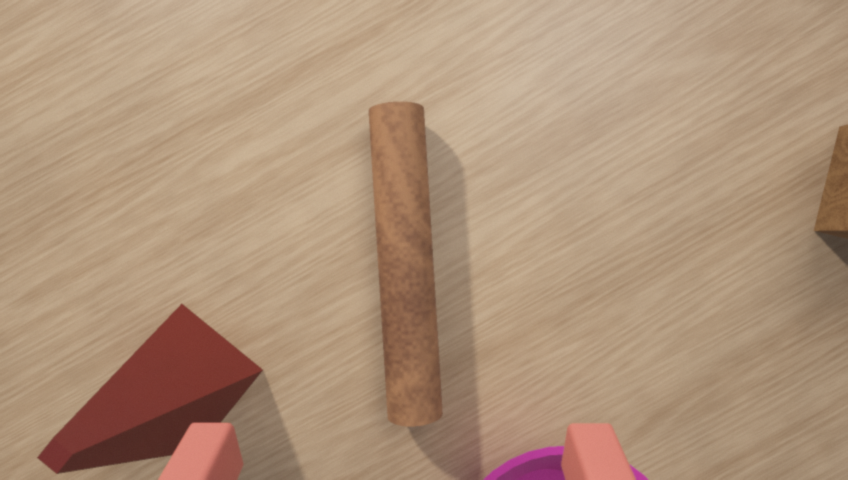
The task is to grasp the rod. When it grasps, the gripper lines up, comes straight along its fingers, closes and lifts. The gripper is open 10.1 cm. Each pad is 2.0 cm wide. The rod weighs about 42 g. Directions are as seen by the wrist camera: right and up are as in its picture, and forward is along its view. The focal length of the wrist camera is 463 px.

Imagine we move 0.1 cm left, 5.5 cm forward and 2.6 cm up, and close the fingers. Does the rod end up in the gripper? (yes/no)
no
